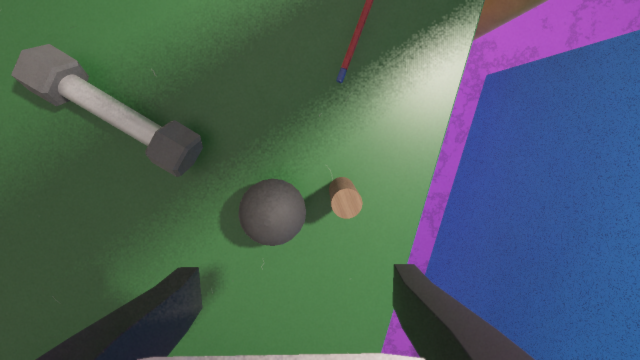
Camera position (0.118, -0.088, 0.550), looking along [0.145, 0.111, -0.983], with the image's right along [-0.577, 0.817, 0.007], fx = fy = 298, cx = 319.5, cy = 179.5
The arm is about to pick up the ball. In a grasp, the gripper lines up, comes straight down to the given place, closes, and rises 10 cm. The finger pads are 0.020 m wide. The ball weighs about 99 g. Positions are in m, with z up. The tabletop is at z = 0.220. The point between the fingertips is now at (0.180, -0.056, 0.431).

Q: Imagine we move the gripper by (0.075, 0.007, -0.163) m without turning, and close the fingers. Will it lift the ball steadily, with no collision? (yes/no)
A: no
